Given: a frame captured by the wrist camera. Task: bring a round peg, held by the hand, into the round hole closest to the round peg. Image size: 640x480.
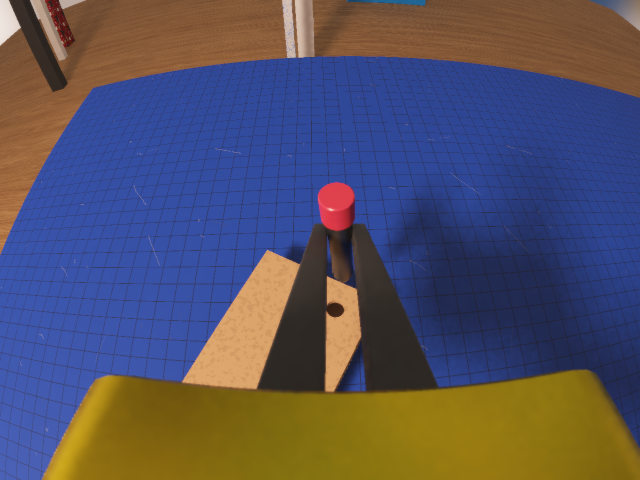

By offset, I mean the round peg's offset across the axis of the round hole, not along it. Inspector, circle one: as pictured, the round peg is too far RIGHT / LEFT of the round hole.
Right
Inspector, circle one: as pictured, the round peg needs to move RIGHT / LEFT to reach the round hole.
Left
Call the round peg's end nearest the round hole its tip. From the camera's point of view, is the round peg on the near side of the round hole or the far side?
The far side.
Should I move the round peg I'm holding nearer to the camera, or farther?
I should move it nearer.
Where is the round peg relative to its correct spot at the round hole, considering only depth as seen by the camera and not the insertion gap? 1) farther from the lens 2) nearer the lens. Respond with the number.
1
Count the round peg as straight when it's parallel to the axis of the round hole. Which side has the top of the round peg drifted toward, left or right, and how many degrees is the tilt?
Left, 4°
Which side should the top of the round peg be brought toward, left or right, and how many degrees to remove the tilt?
Right, 4°
